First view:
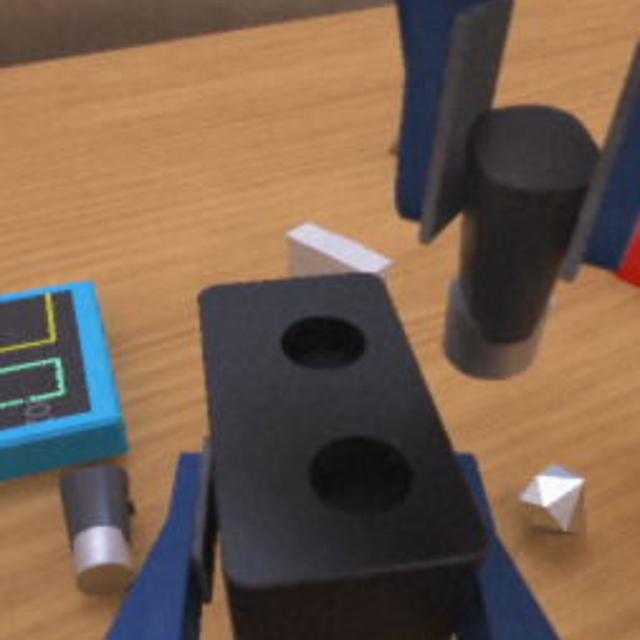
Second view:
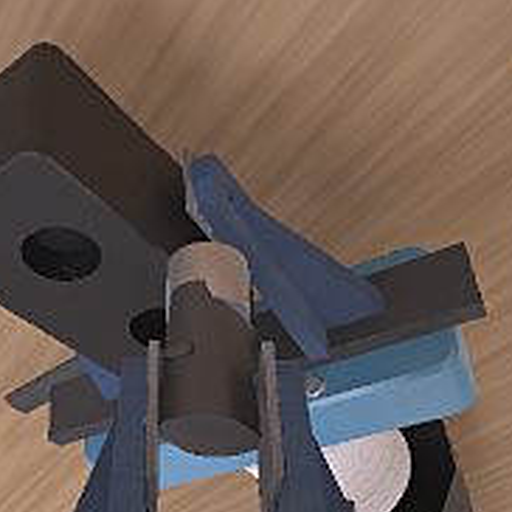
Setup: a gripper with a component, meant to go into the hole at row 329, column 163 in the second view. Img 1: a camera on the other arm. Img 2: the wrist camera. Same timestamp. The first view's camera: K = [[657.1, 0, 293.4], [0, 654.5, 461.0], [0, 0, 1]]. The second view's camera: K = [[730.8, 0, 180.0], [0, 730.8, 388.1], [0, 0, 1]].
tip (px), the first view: (488, 348)
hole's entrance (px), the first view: (360, 474)
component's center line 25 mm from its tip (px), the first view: (526, 176)
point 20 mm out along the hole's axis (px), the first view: (373, 349)
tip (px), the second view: (207, 265)
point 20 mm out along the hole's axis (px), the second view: (164, 423)
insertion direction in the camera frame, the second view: [-0.02, -0.85, 0.52]
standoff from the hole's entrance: 5.6 mm
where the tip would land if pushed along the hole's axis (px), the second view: (205, 238)
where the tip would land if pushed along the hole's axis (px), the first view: (479, 379)
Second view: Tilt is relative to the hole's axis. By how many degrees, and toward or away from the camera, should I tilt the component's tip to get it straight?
6 degrees, away from the camera.
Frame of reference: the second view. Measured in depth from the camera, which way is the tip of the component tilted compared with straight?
Toward the camera
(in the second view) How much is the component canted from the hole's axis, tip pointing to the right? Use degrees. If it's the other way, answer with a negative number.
1
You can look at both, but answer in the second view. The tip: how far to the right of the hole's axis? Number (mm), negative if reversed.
7.7
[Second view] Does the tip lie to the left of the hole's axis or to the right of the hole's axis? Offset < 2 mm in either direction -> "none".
right
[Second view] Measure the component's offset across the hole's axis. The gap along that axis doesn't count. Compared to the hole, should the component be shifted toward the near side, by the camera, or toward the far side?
Toward the far side, 24.0 mm.
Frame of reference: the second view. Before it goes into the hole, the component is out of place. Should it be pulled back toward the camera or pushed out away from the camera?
Pushed out
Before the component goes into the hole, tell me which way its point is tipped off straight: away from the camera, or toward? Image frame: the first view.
Away
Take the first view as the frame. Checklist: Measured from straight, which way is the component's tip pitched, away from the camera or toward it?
The tip is pitched 6° away from the camera.
